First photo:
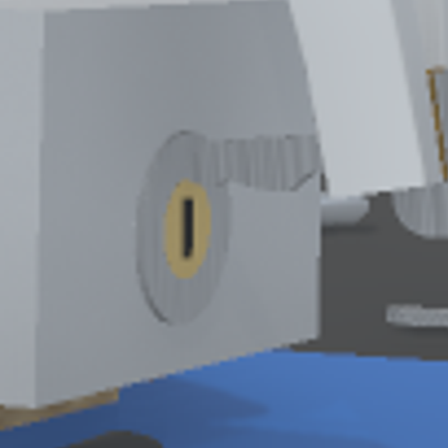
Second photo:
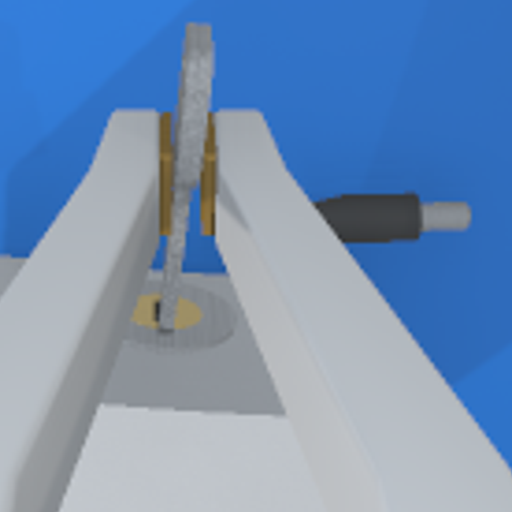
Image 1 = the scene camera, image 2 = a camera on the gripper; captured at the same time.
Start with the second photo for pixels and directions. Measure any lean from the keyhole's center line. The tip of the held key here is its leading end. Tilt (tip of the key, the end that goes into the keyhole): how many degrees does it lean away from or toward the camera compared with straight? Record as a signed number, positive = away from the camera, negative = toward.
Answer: 7.0°
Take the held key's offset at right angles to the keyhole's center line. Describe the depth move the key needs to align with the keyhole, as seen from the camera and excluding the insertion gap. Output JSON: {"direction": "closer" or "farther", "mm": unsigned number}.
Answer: {"direction": "farther", "mm": 7}
